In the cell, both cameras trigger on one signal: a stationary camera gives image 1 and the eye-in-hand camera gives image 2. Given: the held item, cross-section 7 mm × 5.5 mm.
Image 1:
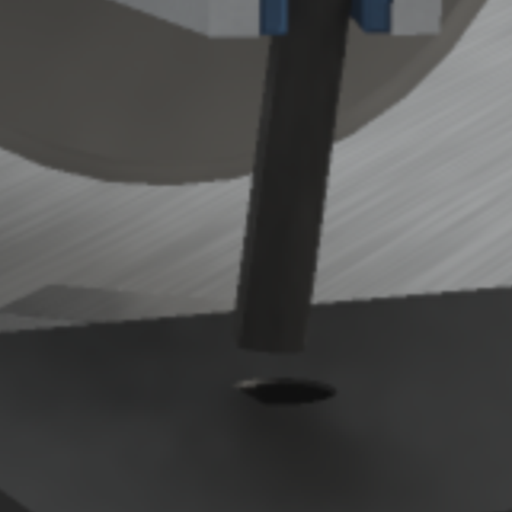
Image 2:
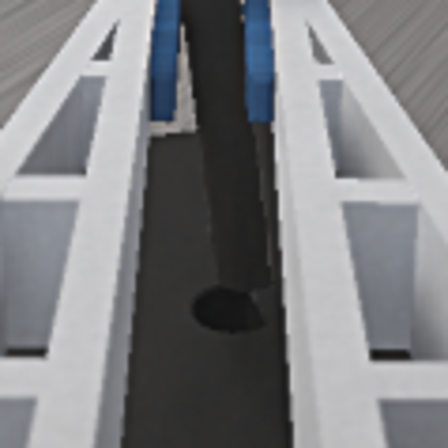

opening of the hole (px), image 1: [281, 391]
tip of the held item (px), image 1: [260, 343]
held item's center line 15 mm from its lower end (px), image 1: [286, 153]
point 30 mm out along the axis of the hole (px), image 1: [286, 11]
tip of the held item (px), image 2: [251, 270]
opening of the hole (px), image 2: [233, 307]
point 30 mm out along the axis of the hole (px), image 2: [238, 25]
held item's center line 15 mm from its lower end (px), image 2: [234, 135]
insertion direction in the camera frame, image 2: [-0.02, 0.95, 0.31]
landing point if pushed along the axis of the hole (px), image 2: [250, 305]
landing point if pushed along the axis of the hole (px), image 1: [259, 393]

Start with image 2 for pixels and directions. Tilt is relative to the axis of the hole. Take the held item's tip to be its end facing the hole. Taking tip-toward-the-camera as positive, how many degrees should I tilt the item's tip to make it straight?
3 degrees

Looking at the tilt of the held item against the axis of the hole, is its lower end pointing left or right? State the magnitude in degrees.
right, 7°

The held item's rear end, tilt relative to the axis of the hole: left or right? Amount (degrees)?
left, 7°

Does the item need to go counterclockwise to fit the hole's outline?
Yes

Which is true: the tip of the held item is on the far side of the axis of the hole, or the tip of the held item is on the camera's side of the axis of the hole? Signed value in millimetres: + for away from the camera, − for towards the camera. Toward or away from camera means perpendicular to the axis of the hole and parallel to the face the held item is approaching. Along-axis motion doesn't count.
+1

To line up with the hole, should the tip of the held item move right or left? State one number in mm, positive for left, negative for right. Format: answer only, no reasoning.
+2

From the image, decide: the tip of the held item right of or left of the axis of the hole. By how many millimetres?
right, 2 mm
